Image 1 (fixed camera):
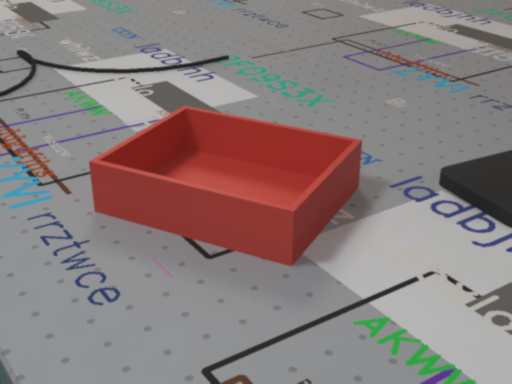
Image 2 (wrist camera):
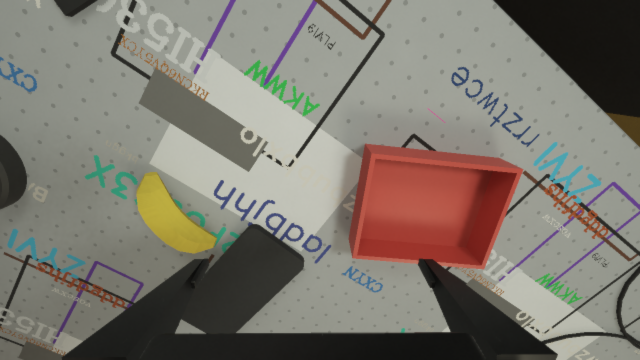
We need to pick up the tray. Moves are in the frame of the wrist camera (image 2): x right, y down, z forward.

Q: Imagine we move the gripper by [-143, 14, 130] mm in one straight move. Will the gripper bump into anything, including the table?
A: No

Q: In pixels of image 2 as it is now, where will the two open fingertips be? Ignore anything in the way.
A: [113, 237] and [223, 237]
